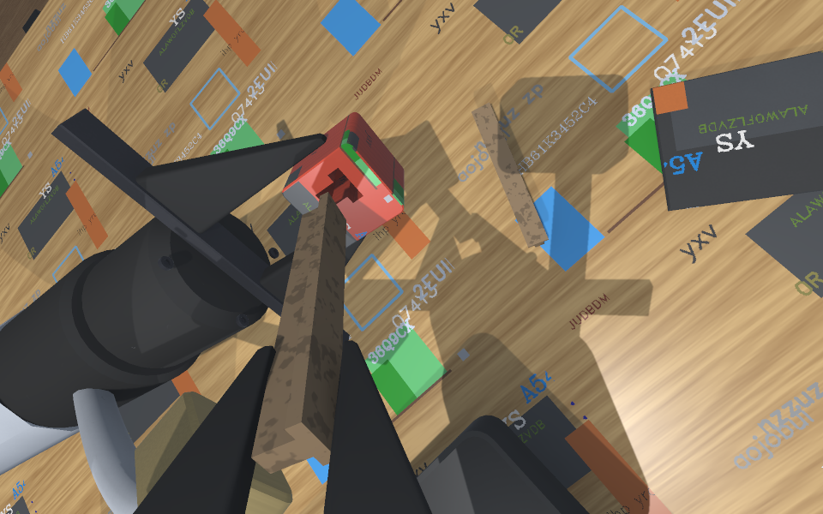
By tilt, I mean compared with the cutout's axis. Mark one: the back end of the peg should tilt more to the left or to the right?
left
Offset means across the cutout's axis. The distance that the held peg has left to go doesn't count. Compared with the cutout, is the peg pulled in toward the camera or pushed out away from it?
Pushed out
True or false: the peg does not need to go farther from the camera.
True
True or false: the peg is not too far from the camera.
False
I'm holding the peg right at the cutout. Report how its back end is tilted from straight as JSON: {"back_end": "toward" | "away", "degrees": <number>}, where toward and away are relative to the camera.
{"back_end": "toward", "degrees": 6}
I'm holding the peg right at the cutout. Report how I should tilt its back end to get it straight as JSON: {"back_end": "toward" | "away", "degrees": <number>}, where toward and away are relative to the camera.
{"back_end": "away", "degrees": 6}
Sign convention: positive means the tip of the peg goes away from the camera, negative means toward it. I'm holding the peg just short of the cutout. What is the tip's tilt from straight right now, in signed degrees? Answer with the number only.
6
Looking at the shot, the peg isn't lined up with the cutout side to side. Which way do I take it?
Right
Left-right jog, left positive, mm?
-2.4 mm
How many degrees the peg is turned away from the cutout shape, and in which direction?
11° clockwise
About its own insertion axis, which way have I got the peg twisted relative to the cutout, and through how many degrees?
Clockwise, through 11 degrees.
